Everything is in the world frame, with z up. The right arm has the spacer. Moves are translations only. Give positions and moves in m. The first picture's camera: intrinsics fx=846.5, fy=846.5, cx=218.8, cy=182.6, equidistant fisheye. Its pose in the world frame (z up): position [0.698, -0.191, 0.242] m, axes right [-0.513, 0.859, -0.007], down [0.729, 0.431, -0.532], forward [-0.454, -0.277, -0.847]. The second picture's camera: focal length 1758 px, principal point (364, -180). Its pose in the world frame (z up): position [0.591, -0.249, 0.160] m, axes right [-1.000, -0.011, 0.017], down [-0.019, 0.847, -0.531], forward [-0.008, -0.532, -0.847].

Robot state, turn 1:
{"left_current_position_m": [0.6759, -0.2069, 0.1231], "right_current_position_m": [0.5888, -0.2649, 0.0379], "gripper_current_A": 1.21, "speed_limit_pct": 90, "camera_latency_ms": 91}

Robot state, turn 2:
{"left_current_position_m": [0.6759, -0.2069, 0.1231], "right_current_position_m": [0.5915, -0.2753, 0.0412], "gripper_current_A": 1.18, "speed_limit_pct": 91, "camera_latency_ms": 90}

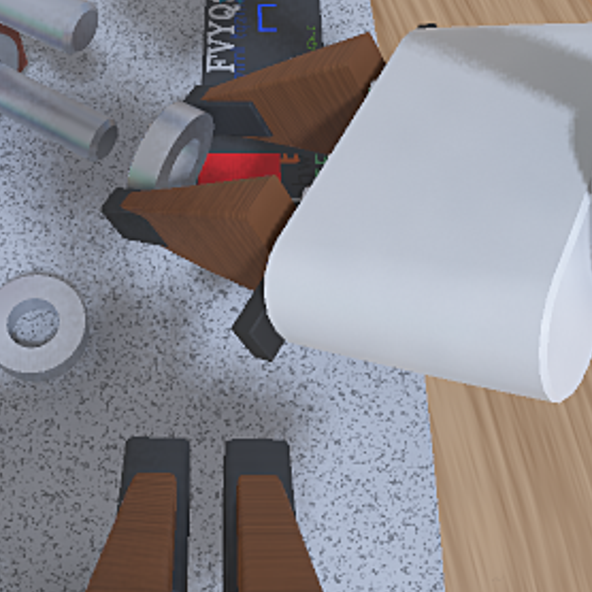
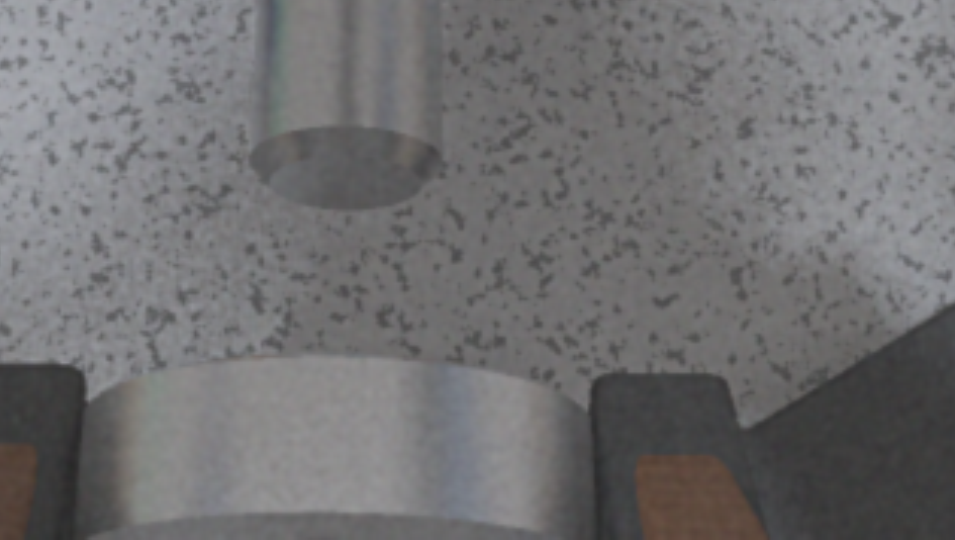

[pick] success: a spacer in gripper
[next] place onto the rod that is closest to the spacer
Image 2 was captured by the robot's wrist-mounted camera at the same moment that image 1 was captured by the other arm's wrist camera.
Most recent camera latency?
90 ms
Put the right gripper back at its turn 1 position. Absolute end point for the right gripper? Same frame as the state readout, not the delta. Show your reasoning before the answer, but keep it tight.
Now at [0.5915, -0.2753, 0.0412]
Move by [-0.0027, 0.0104, -0.0033]
x: 0.5915 - 0.0027 = 0.5888
y: -0.2753 + 0.0104 = -0.2649
z: 0.0412 - 0.0033 = 0.0379
Answer: [0.5888, -0.2649, 0.0379]
